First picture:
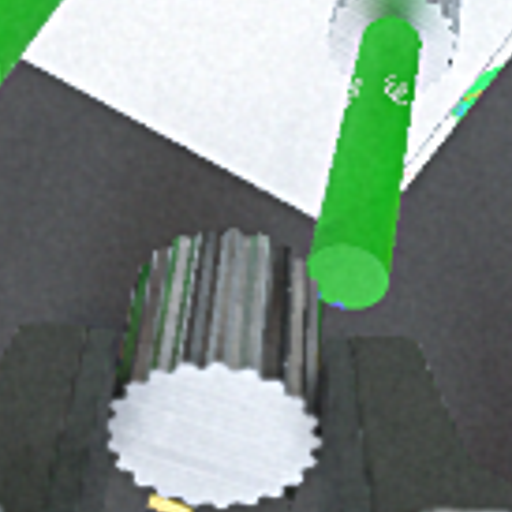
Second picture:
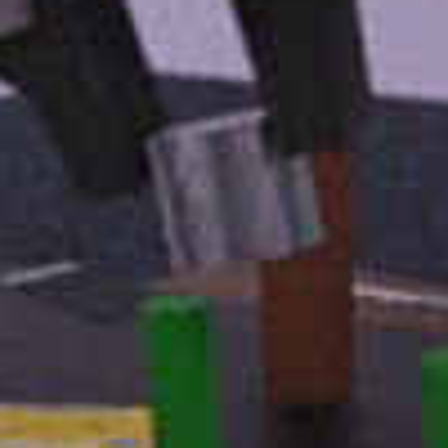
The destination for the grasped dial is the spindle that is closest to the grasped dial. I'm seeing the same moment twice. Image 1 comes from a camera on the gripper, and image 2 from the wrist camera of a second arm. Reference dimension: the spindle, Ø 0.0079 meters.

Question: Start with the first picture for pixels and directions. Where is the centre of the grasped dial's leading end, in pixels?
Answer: [228, 300]
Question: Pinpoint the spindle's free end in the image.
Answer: [346, 277]
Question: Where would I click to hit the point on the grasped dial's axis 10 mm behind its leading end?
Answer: [217, 390]
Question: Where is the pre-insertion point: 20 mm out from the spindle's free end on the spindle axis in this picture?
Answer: [313, 453]
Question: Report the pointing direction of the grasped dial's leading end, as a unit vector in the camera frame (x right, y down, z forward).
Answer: [0.03, -0.50, 0.87]
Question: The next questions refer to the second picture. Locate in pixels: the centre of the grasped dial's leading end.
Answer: [248, 251]
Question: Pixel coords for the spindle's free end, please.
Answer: [173, 303]
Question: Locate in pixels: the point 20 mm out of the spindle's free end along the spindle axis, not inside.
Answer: [159, 132]
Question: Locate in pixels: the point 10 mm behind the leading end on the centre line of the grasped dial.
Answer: [229, 164]
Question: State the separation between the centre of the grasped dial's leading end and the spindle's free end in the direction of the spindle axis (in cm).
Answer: 0.6 cm
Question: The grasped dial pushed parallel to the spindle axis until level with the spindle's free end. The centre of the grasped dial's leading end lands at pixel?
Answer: [252, 307]
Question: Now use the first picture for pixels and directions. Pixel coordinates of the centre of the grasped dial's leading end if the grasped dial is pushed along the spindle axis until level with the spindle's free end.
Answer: [243, 252]
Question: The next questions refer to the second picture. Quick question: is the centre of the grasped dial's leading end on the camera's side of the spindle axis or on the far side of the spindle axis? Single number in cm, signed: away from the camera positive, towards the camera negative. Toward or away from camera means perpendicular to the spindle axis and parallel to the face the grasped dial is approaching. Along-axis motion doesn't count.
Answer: -0.5
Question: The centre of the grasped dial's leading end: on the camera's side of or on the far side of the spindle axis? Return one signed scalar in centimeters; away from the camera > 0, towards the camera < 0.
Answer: -0.5
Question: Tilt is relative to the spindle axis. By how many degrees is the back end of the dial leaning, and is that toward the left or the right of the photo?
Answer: 7°, toward the left.
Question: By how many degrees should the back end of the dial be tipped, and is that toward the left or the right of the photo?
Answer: 7°, toward the right.
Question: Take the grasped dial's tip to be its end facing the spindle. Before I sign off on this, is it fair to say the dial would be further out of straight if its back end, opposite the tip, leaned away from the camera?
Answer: Yes
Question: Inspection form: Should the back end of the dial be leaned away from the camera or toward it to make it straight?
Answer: The back end should be leaned 4° toward the camera.
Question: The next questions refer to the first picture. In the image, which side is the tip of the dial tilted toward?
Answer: Left
